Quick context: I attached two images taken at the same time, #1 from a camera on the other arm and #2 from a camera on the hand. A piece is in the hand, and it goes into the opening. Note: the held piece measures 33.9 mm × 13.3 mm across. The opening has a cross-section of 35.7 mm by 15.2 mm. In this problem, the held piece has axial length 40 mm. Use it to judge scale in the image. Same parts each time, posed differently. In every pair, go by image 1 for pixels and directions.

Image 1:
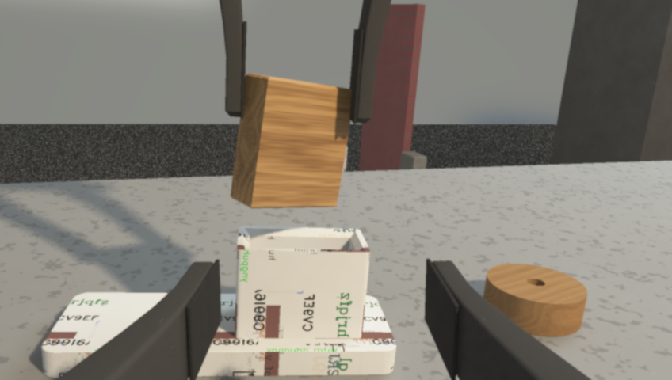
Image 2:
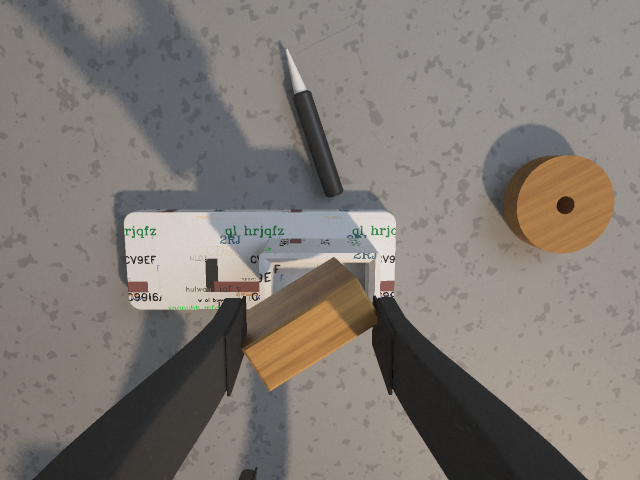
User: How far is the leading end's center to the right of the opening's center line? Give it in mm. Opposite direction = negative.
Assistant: -6.6
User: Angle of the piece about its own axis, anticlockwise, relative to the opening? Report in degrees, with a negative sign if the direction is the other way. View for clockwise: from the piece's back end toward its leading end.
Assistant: 31

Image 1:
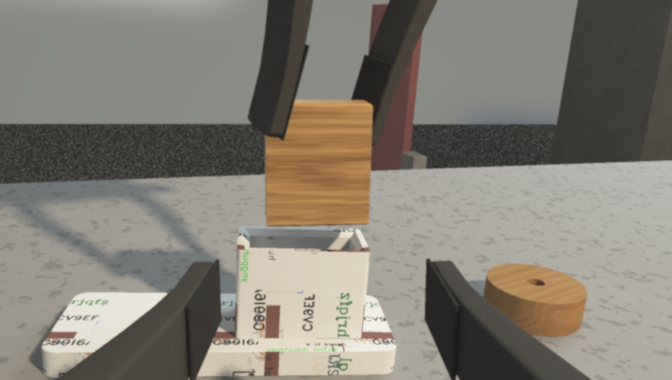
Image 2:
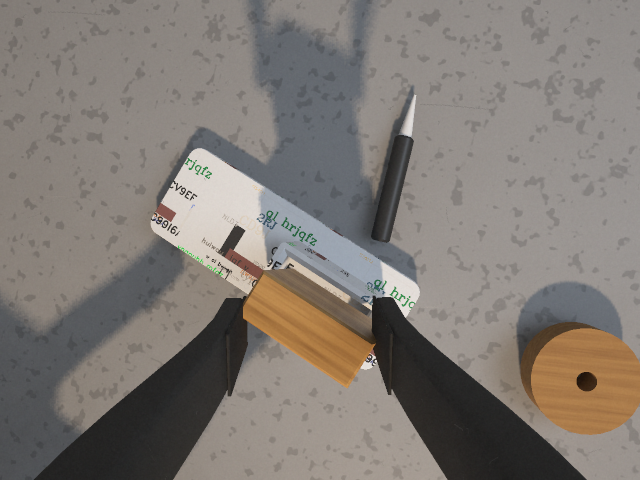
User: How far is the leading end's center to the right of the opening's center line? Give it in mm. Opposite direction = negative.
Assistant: 4.3
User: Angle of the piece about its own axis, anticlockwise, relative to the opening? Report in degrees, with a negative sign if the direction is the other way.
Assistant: 1

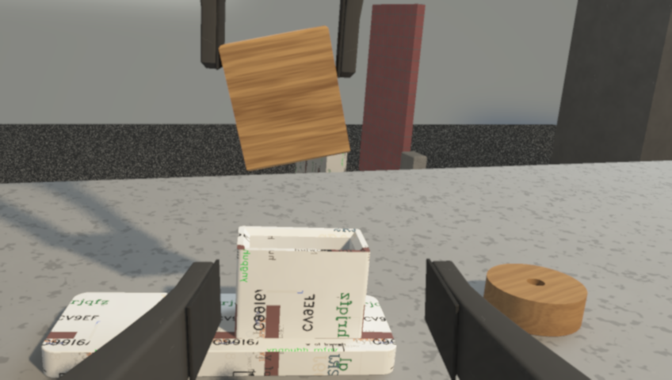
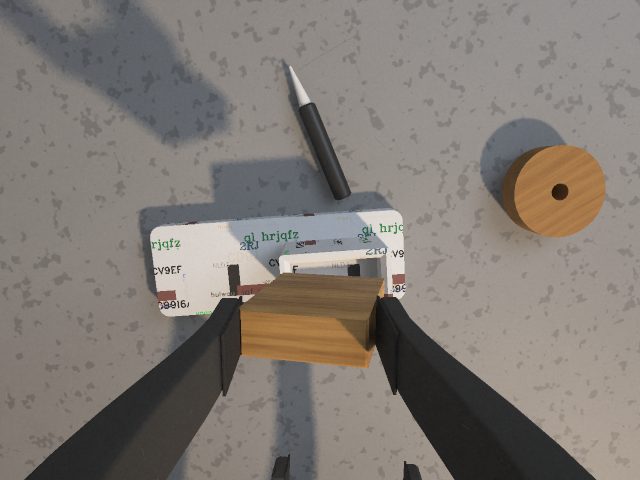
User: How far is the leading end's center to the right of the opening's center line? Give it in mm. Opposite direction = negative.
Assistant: -2.7
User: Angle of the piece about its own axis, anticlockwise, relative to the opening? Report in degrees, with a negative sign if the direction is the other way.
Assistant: -4

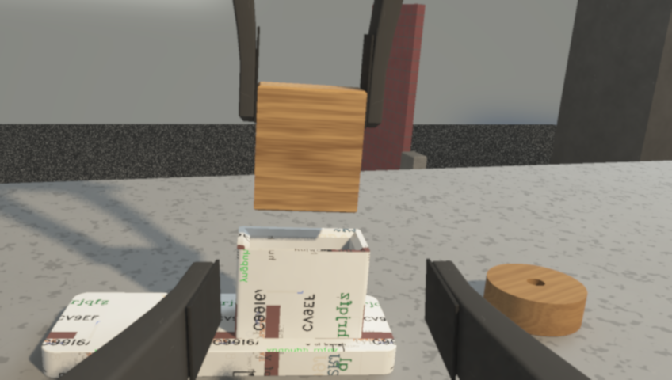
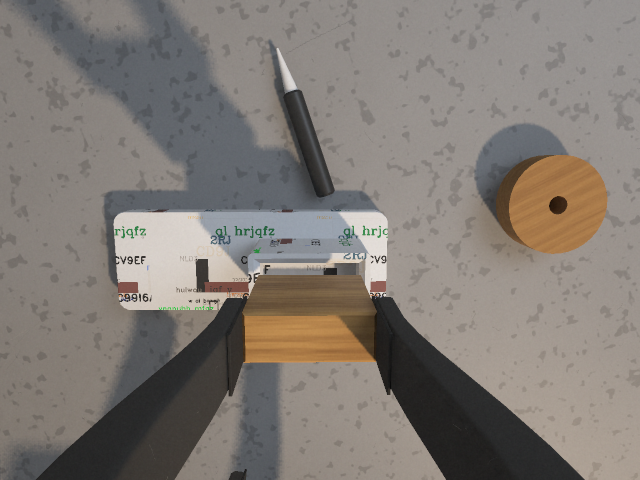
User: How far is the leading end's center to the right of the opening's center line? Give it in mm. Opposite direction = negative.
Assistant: 0.0
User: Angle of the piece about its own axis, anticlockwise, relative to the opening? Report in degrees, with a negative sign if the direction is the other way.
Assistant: 0

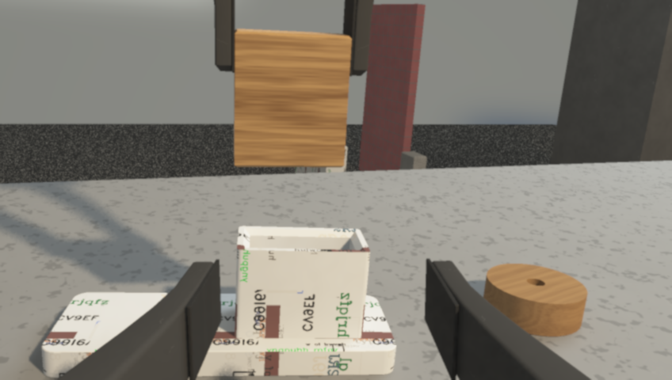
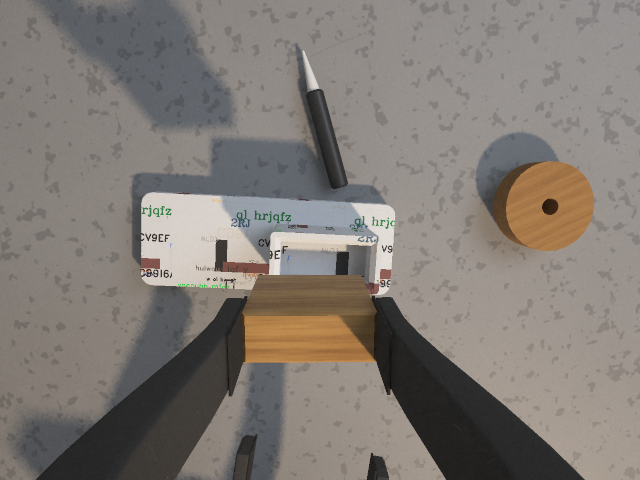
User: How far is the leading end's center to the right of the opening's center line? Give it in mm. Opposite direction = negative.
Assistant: -6.1
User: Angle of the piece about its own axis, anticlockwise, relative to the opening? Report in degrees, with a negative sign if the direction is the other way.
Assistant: 3

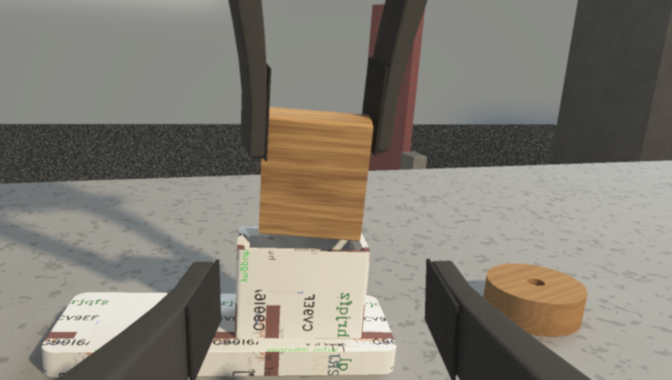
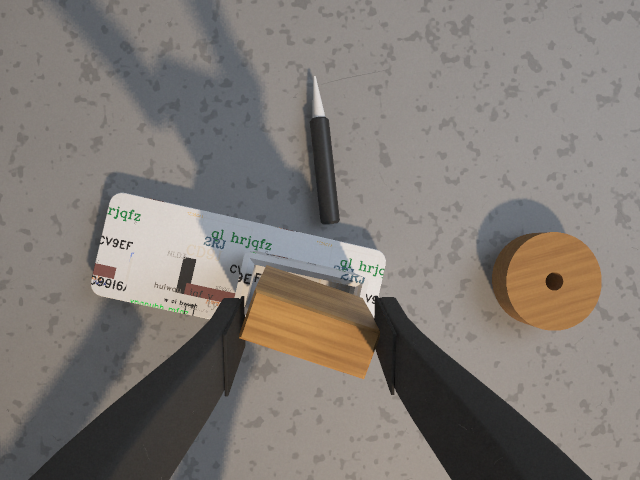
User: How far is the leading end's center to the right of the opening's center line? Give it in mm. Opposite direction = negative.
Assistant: 2.5
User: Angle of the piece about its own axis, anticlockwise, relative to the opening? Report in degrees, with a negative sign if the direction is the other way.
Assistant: -7
